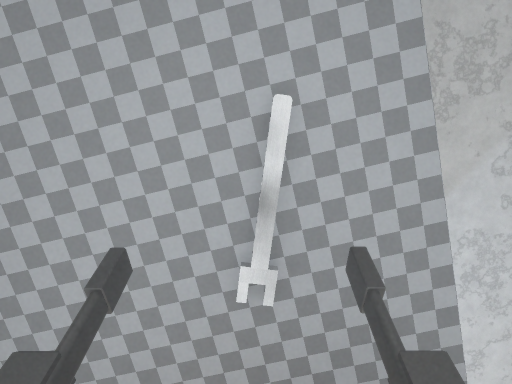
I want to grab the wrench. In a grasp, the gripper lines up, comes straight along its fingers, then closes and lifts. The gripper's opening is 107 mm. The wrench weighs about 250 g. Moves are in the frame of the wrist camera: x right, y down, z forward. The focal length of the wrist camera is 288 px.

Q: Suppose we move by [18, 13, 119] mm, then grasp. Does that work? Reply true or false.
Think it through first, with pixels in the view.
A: Open fingertips: [207, 242] and [325, 242]
Their height above the table: 10 mm
Way in: clear.
The fingers overlap it by 2 mm from their tips.
Width at the pads: 15 mm
Once gripped, the pads press on it about 10° from head-on.
Weight: about 250 g
Center of mass: [266, 215]
The pads can hold that.
Answer: true

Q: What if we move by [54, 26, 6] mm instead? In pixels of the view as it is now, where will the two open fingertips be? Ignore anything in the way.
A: [240, 308] and [449, 307]

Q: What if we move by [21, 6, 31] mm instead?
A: [187, 258] and [365, 257]

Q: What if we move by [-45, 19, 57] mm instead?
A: [101, 266] and [255, 266]
